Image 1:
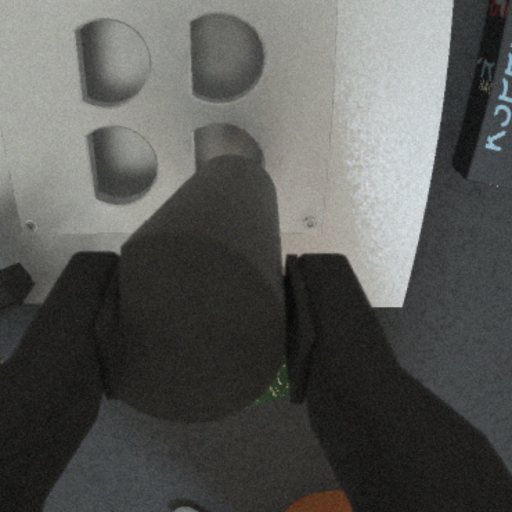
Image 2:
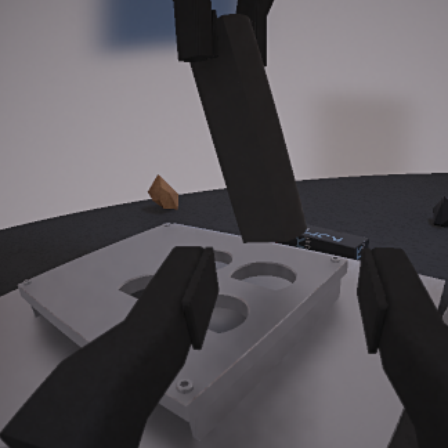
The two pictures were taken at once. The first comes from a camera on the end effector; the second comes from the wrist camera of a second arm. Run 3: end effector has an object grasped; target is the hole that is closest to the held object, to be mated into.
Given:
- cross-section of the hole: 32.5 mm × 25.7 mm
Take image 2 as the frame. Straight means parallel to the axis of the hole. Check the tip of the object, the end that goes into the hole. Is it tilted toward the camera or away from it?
Toward the camera
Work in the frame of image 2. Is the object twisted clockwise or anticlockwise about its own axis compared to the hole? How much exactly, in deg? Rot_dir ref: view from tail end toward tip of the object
clockwise, 4.4°
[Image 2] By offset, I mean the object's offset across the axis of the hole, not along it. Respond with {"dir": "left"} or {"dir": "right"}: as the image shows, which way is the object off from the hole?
{"dir": "right"}
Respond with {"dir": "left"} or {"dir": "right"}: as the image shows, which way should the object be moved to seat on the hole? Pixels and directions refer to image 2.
{"dir": "left"}
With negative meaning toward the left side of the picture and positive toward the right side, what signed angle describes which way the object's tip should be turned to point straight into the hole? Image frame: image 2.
-14.1°
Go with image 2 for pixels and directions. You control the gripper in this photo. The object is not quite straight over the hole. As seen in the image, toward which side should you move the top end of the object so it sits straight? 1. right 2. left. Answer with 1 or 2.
1
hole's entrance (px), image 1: (220, 165)
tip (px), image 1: (230, 200)
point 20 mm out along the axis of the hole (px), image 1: (219, 186)
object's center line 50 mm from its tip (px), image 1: (215, 240)
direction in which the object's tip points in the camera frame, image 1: [0.17, -0.37, 0.91]
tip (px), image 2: (274, 235)
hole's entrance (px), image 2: (262, 275)
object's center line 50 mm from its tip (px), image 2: (246, 131)
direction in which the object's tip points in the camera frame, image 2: [0.26, 0.90, 0.36]
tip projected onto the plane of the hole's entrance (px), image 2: (275, 274)
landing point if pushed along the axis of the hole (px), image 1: (230, 177)
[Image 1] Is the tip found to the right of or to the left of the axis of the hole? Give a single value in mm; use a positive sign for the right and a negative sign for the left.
4
